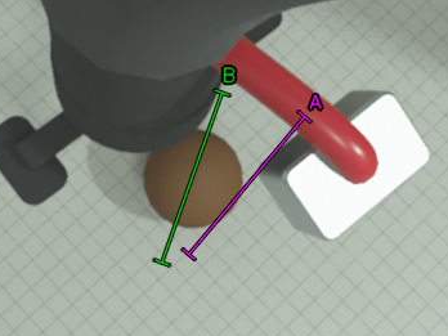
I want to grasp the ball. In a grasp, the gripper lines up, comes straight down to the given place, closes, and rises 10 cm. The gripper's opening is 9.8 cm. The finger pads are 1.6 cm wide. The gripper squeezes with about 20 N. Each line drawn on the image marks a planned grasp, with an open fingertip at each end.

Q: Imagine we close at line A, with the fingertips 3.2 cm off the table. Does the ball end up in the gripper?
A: No
